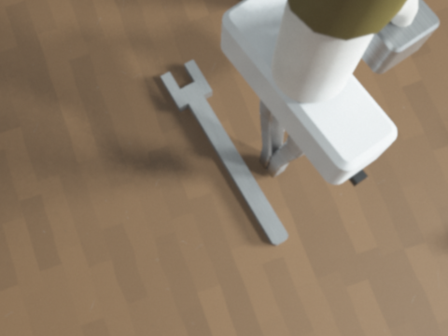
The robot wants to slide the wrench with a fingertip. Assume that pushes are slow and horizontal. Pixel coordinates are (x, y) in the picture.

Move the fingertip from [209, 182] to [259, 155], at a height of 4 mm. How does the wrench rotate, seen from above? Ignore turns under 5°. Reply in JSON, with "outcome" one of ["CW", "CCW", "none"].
{"outcome": "CCW"}

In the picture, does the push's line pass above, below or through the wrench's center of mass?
Below it

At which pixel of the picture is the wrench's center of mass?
[222, 145]

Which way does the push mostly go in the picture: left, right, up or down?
right
